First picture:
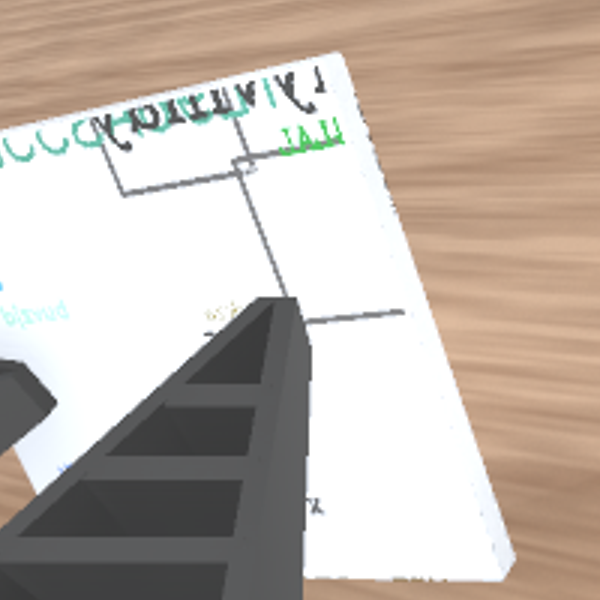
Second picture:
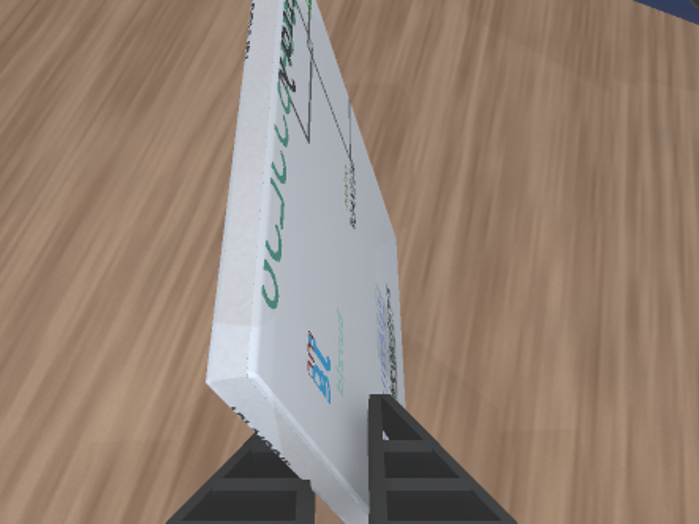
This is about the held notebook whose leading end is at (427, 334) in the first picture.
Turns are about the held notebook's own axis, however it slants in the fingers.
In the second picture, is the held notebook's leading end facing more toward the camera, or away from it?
Away

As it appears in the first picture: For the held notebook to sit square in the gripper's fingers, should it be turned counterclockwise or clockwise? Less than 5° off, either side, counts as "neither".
Counterclockwise

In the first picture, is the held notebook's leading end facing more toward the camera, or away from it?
Toward
